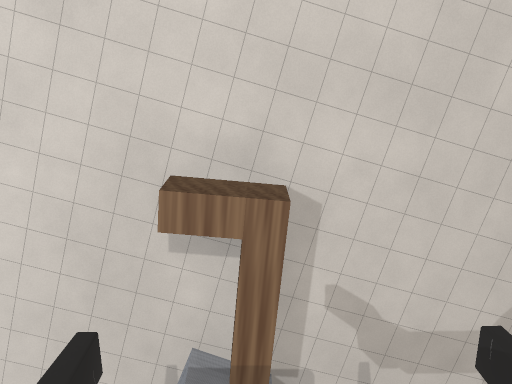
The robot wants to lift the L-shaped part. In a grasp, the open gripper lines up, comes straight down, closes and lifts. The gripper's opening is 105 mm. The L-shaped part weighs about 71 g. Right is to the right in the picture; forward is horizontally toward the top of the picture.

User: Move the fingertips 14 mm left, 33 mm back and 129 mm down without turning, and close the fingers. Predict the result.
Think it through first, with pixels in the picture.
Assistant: Open fingertips: (154, 263) and (334, 260)
Their height above the table: 11 mm
Way in: clear.
The fingers overlap it by 22 mm from their tips.
Width at the pads: 23 mm
Once gripped, the pads press on it head-on.
Weight: about 71 g
Center of mass: (243, 265), 9 mm horizontally from the middle of where it's gripped
The pads can hold that.
Answer: It's held firmly, and lifts cleanly.

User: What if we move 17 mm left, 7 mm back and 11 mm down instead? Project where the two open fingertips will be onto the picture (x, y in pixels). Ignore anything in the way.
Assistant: (57, 351) and (400, 345)
